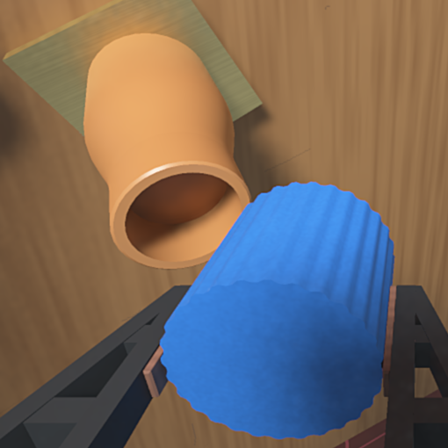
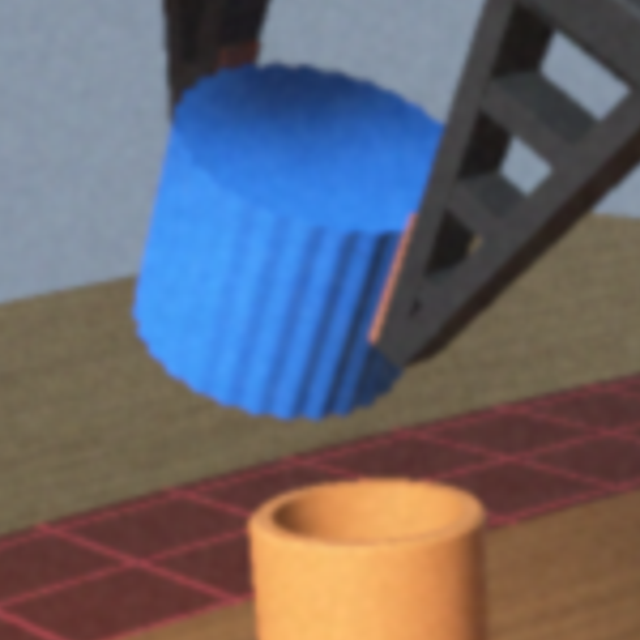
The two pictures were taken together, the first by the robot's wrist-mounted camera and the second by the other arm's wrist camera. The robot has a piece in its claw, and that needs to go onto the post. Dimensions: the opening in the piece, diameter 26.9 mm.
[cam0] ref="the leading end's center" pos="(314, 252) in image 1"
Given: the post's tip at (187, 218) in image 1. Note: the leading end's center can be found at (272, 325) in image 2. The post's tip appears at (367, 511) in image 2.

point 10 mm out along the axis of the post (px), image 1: (194, 248)
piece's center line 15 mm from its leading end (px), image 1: (293, 310)
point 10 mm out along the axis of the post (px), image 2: (361, 421)
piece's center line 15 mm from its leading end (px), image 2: (301, 222)
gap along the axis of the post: 17.5 mm
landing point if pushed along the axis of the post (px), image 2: (283, 472)
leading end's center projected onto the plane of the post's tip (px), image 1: (286, 206)
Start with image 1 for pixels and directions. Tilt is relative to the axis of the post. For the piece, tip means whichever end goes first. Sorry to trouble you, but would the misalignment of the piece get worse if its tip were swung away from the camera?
Yes
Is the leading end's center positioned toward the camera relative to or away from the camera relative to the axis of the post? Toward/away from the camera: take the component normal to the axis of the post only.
away
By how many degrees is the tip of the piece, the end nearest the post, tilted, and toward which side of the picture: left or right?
31.0° to the right
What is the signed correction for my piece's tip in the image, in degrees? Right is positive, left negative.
-31.0°
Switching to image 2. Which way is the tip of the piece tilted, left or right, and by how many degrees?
Left, 15.9 degrees
